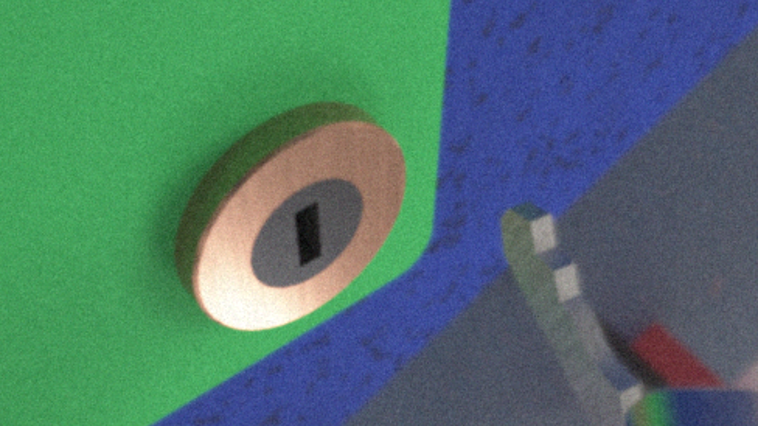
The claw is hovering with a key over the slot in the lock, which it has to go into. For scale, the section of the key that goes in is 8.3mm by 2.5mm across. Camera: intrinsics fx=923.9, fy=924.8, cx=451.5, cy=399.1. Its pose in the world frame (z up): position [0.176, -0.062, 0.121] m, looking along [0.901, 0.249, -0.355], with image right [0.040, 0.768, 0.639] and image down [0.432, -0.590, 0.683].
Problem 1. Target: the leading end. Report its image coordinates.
[514, 210]
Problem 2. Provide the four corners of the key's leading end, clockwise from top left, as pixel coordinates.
[508, 208], [528, 201], [519, 211], [500, 219]
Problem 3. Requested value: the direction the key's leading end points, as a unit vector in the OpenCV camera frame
[-0.44, -0.89, 0.11]
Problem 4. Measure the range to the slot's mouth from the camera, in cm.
10.0 cm
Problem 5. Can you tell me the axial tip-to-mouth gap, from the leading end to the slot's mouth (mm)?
12 mm
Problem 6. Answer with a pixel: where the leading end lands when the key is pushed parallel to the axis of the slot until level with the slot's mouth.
[443, 144]
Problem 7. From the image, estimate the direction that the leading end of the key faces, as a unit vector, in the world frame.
[-0.30, 0.21, -0.93]
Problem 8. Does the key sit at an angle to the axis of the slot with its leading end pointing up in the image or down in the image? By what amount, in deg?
up, 18°
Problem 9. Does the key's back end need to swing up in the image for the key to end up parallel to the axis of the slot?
yes
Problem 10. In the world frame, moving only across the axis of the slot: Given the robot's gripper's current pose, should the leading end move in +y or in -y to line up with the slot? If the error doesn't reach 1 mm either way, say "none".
-y
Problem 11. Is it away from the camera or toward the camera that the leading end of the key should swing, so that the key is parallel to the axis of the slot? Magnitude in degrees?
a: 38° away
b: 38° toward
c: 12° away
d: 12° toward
c
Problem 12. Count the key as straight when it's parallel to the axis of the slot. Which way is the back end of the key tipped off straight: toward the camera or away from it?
The back end is tipped away from the camera.
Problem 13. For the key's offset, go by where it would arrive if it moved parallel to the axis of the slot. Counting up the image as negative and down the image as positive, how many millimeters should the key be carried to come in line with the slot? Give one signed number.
+17 mm
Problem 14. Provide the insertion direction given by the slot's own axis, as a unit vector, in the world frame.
[0.00, 0.00, -1.00]
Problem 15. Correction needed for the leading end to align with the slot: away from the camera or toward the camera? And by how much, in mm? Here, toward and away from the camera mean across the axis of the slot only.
toward, 7 mm
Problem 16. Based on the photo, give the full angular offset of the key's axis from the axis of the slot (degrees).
22°
